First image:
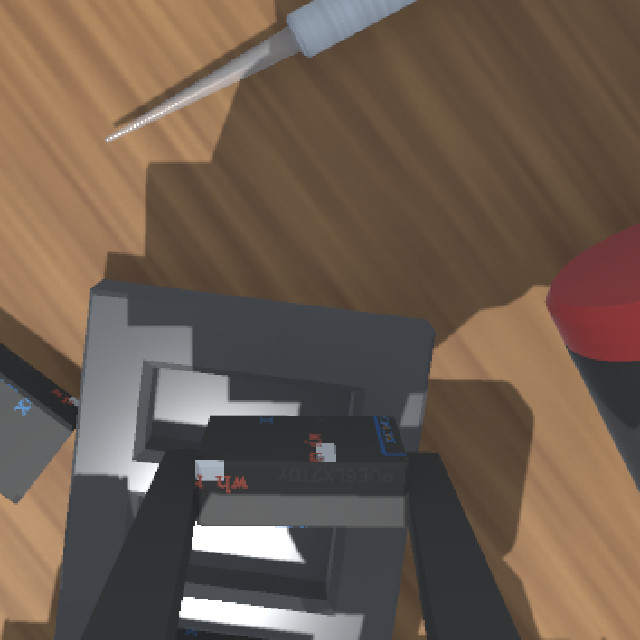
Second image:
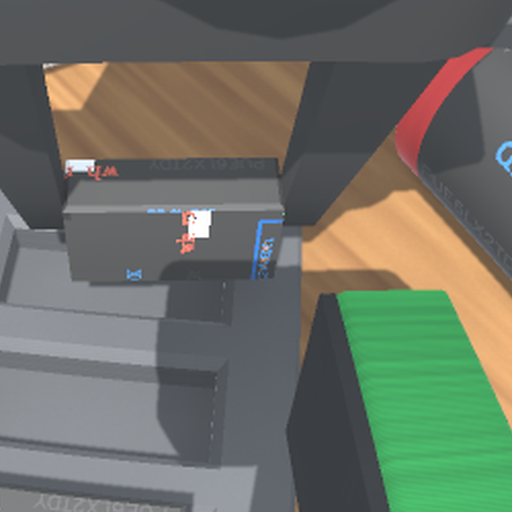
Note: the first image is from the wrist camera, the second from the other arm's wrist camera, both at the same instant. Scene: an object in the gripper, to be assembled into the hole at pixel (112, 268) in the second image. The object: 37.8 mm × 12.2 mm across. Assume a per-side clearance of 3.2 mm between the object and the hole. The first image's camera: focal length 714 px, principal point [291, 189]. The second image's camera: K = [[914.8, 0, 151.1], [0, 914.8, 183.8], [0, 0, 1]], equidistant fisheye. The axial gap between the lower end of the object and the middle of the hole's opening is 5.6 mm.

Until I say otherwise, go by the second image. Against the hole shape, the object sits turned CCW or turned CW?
CCW

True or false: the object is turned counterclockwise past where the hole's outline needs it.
True

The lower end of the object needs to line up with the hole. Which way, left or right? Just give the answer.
Left

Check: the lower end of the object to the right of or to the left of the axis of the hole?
Right

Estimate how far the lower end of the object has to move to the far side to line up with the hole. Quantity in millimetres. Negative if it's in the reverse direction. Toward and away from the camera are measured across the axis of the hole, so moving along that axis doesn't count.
1.8

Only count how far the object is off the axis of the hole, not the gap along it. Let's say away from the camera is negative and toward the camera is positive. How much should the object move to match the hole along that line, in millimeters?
-1.8 mm

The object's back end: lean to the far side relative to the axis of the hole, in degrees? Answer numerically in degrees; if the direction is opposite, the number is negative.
0

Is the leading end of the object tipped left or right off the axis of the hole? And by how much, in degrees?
0°
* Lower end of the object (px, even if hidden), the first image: [301, 443]
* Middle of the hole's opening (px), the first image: [248, 424]
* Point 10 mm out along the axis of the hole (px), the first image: [244, 444]
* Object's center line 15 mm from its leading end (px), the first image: [301, 477]
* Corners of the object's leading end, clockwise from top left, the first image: [214, 417], [389, 419], [389, 468], [214, 466]
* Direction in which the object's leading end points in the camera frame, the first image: [0.02, -0.08, 1.00]
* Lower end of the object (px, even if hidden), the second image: [171, 256]
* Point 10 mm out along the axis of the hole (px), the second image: [110, 237]
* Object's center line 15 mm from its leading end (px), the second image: [172, 206]
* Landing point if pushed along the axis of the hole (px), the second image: [171, 273]
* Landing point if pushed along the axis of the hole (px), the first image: [301, 431]
